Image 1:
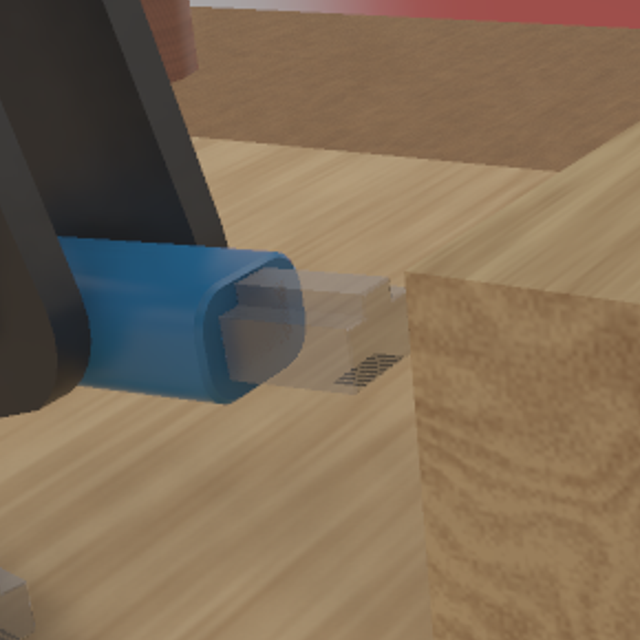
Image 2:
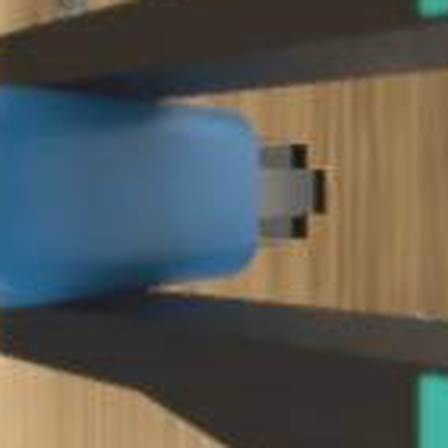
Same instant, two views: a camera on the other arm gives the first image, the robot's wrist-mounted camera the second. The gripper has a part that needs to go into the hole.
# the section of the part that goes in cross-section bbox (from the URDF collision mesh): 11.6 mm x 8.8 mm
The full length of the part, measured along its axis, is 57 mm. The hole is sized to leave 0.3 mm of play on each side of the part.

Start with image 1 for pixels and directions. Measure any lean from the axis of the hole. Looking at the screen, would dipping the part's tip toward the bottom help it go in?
Yes
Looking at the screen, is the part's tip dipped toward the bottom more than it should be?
No
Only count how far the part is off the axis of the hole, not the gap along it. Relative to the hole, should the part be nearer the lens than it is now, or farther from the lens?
Farther
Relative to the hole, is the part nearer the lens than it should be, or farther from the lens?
Nearer
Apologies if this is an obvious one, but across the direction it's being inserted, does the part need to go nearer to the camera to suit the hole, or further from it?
further
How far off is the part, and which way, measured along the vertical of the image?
3.8 mm toward the top
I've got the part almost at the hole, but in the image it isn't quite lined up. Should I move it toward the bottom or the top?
bottom
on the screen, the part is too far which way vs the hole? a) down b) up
b
